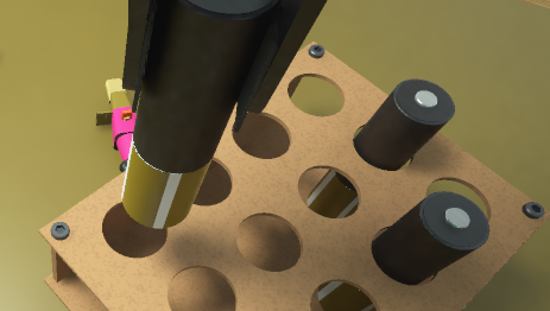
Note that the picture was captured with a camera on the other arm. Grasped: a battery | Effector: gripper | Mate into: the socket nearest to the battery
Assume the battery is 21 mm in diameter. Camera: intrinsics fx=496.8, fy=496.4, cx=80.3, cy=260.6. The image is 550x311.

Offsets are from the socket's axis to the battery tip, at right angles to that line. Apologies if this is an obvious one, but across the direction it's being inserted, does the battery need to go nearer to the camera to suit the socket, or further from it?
further
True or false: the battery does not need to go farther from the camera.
False
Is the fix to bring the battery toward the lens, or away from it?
Away from the lens, 5.0 mm.
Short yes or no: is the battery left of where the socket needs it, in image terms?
No
